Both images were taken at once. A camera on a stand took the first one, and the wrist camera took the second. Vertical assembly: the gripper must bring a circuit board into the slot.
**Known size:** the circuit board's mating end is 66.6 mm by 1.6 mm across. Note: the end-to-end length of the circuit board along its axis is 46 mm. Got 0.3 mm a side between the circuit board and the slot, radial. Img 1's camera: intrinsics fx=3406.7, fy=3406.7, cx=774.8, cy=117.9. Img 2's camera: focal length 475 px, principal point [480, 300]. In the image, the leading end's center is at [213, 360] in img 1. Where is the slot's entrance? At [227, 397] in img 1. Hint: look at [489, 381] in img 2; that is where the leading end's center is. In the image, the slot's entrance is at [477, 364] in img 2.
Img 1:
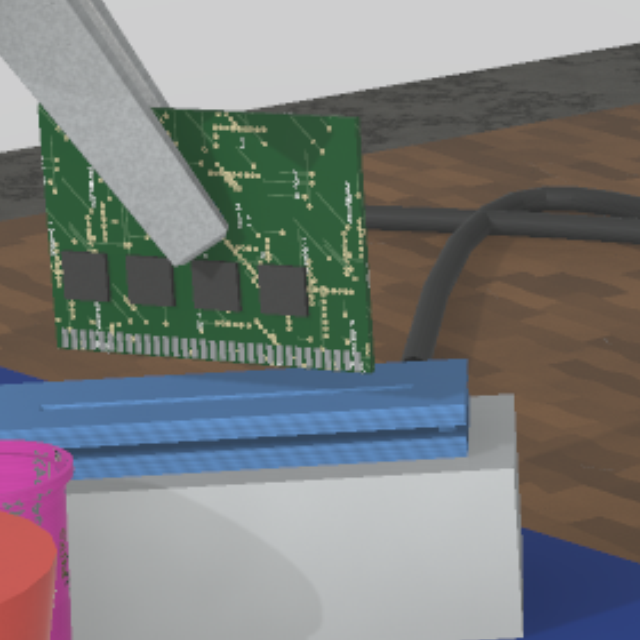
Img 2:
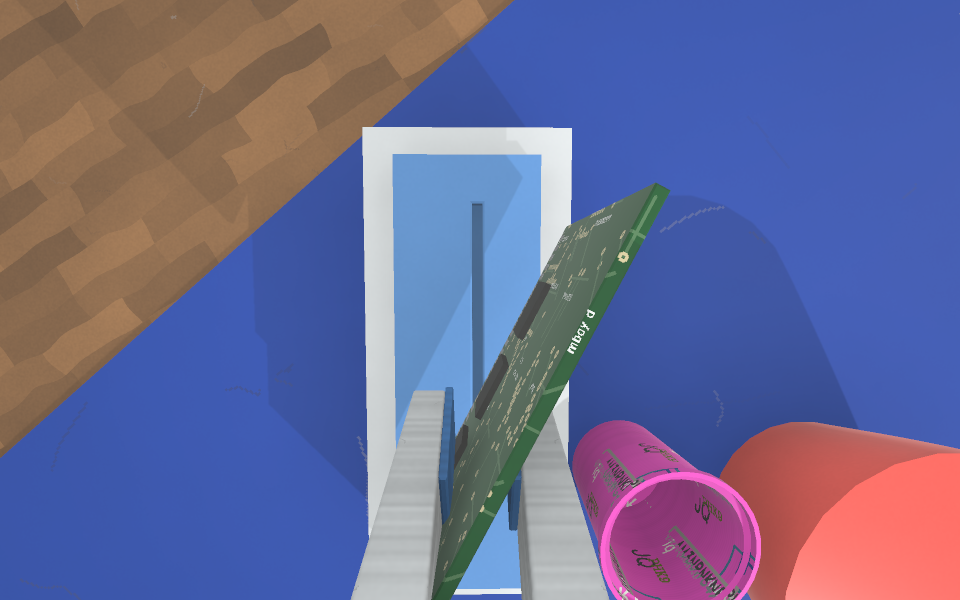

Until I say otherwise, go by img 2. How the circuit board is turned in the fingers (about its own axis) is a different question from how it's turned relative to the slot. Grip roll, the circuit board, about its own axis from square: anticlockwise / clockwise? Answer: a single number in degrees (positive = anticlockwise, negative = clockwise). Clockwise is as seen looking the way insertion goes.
-27.4
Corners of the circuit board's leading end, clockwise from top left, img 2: [563, 232], [570, 236], [417, 525], [410, 521]
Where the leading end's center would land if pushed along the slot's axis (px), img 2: [487, 373]
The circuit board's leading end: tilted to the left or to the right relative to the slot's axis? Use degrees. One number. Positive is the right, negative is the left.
0.8
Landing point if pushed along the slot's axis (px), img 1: [216, 401]
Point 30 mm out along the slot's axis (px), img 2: [479, 405]
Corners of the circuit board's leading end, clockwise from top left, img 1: [62, 349], [67, 347], [369, 371], [364, 373]
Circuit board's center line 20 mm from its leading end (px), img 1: [205, 253]
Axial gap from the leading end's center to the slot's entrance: 8 mm
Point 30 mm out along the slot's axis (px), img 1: [215, 238]
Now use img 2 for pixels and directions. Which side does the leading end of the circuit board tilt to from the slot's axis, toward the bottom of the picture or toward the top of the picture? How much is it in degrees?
0.0°
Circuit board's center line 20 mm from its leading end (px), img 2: [491, 413]
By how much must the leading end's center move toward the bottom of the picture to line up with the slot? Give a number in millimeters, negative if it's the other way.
-2
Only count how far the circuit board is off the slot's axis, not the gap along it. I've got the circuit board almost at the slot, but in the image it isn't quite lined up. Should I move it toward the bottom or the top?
top
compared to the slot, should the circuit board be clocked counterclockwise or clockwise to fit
counterclockwise
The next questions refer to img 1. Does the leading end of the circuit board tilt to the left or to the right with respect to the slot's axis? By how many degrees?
0.1° left
